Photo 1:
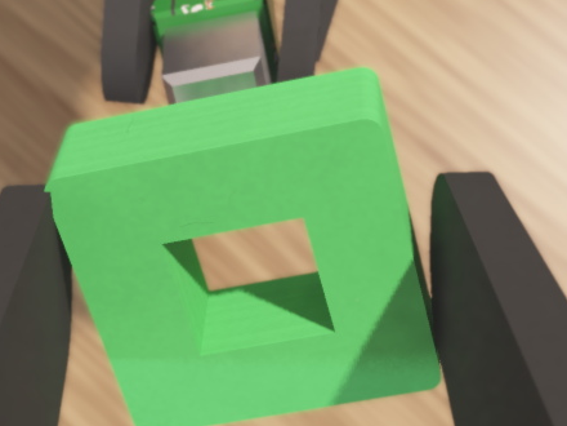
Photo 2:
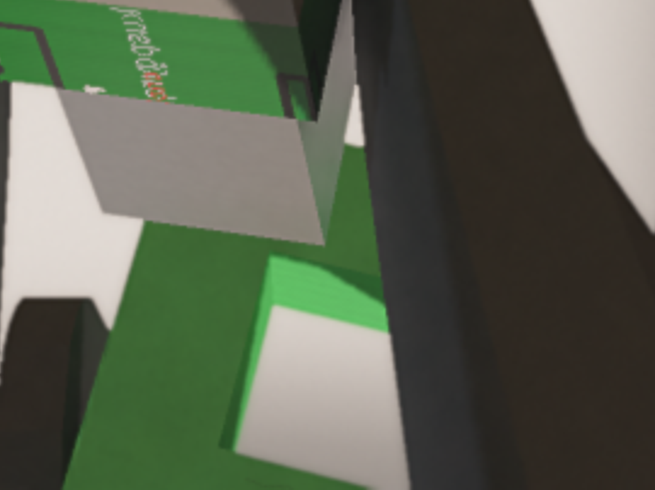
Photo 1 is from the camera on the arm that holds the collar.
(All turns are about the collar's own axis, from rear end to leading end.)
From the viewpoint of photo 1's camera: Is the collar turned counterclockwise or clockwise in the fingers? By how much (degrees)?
13° counterclockwise

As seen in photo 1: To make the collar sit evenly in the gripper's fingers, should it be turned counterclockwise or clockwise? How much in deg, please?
13° clockwise

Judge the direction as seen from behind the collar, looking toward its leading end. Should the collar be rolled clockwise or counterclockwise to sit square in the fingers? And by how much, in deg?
13° clockwise

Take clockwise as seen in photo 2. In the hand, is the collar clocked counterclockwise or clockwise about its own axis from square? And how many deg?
13° clockwise
